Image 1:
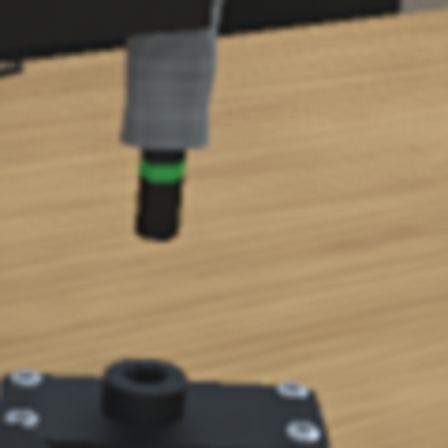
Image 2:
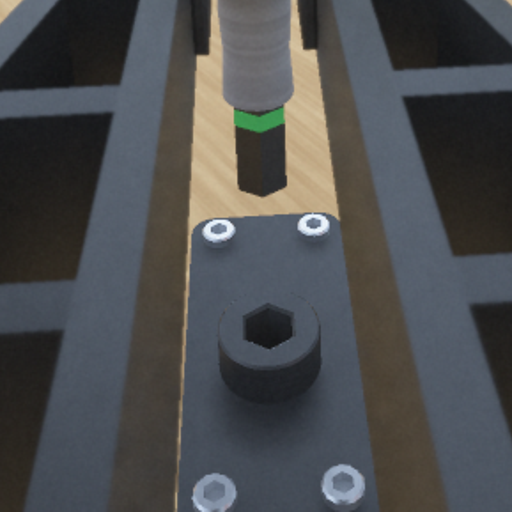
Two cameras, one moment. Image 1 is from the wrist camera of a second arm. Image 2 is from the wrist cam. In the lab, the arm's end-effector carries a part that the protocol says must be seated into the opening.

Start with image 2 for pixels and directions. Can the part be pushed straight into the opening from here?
Yes. It's lined up and straight, so push it straight in.
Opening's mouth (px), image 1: [145, 374]
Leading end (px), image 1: [156, 235]
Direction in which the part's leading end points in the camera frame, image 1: [-0.01, 0.87, 0.50]
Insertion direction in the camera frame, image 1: [-0.01, 0.87, 0.50]
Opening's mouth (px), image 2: [268, 325]
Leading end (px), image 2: [262, 180]
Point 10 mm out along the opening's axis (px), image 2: [266, 278]
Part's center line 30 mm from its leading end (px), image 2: [254, 9]
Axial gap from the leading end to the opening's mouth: 29.4 mm
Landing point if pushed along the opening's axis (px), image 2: [268, 325]
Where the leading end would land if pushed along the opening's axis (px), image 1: [145, 374]
